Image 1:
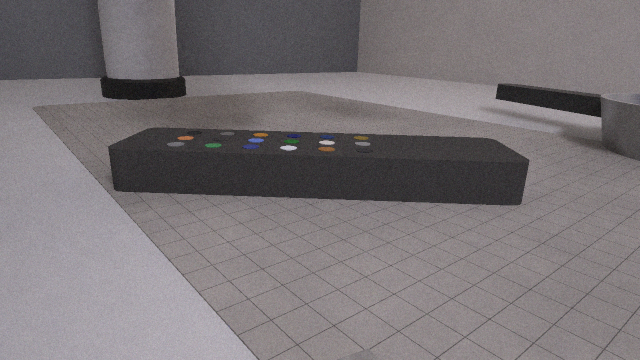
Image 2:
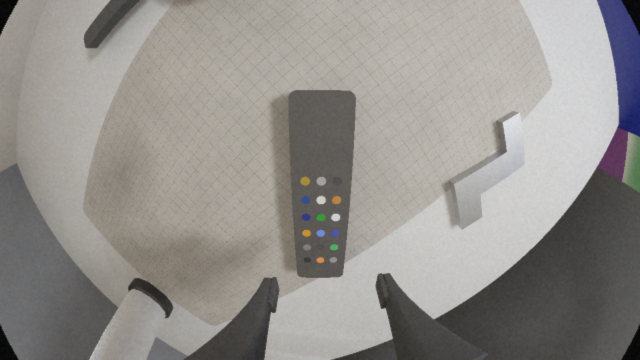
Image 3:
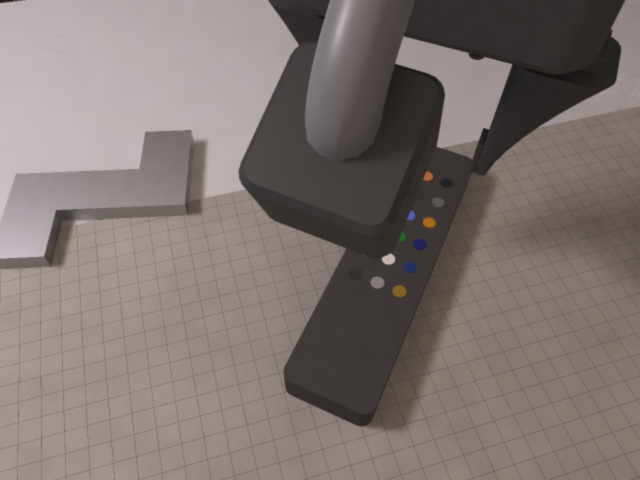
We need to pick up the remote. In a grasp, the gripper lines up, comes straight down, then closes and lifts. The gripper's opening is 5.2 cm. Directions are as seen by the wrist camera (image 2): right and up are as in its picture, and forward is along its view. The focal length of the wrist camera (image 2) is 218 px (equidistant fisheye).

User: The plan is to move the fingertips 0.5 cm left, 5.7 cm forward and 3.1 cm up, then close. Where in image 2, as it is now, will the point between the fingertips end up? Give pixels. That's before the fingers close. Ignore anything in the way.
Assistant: [318, 209]

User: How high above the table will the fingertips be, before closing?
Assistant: 2.7 cm

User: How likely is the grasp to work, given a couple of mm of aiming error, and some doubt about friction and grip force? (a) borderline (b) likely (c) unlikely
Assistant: c

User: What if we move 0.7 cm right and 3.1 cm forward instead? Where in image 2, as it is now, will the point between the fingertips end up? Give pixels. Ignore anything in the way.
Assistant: [336, 261]

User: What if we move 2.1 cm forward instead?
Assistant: [326, 267]

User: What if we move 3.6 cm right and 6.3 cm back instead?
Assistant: [451, 356]

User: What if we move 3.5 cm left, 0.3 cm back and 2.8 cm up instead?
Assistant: [257, 232]

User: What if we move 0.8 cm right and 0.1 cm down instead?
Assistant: [343, 284]

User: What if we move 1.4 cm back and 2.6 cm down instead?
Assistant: [327, 335]
